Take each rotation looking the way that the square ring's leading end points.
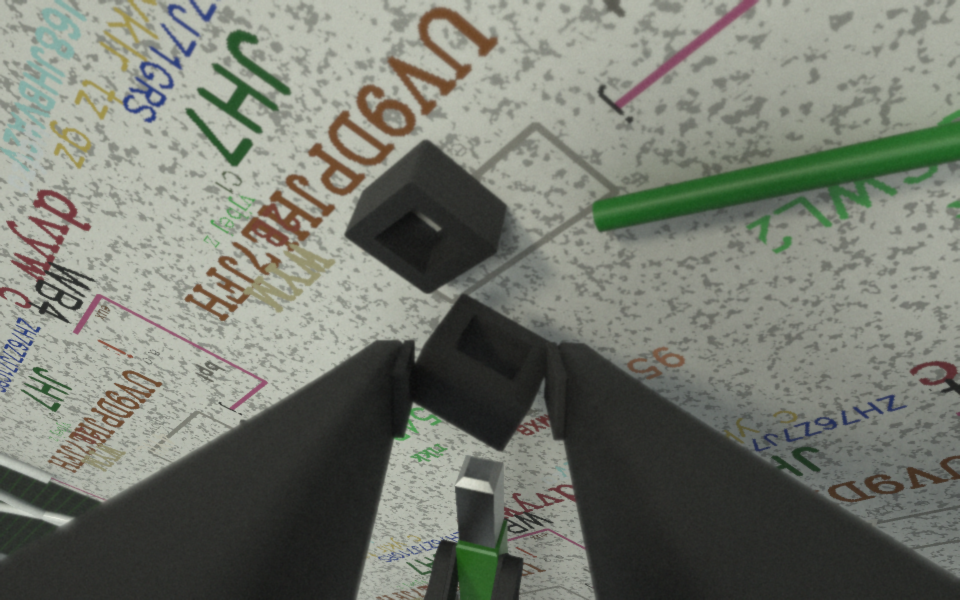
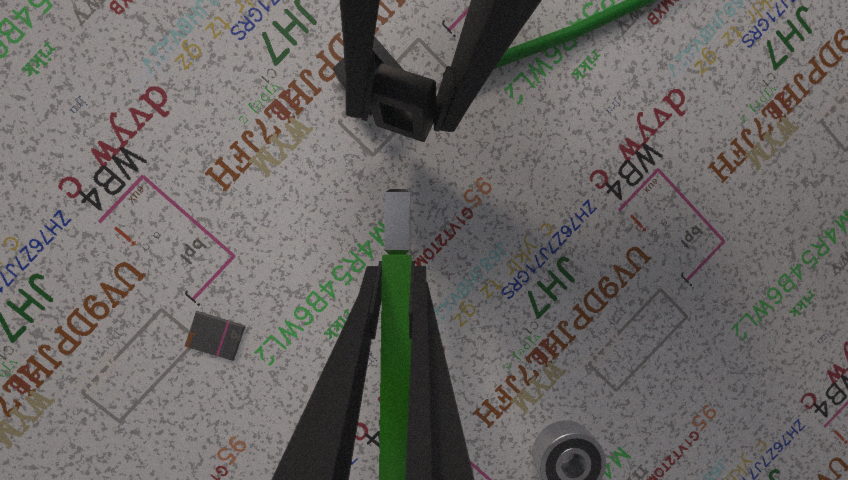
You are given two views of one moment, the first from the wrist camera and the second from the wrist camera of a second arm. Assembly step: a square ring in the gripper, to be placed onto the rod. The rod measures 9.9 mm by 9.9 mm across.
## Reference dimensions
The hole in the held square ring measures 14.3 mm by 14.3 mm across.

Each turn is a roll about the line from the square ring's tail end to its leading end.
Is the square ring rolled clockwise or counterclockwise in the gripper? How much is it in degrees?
19° clockwise
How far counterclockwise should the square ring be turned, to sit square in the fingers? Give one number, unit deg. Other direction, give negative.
19
